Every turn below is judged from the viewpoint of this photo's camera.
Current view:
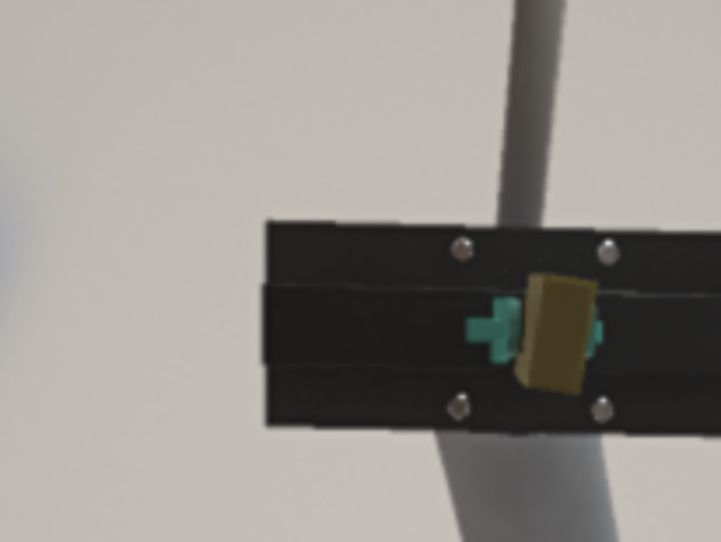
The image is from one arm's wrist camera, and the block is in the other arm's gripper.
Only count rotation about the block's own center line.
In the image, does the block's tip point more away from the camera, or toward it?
toward

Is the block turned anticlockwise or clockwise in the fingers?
clockwise
